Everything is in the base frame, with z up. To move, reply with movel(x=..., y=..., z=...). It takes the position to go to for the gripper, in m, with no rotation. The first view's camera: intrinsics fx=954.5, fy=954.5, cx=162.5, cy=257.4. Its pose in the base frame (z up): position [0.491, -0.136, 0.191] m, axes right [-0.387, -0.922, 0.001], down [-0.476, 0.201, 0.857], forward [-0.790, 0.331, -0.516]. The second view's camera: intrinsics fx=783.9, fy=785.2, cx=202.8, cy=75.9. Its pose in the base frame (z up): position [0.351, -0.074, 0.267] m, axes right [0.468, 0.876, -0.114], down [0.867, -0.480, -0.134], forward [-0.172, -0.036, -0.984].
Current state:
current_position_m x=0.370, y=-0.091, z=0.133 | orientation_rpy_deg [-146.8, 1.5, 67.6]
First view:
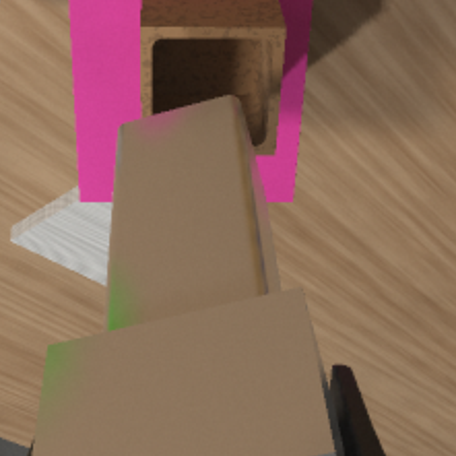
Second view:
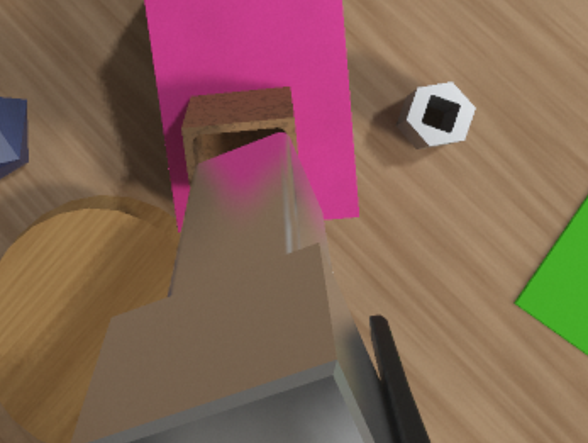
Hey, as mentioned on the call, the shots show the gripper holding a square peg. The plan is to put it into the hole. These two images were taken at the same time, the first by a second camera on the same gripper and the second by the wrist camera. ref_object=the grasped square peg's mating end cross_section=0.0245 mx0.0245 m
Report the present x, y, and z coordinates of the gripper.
x=0.370, y=-0.091, z=0.133
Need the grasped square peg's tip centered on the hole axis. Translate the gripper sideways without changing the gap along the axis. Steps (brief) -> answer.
Now at x=0.370, y=-0.091, z=0.133
Move by x=0.002, y=-0.006, z=-0.002
x: 0.370 + 0.002 = 0.372
y: -0.091 - 0.006 = -0.097
z: 0.133 - 0.002 = 0.131
So: movel(x=0.372, y=-0.097, z=0.131)
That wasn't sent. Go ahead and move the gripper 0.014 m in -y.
movel(x=0.370, y=-0.105, z=0.133)
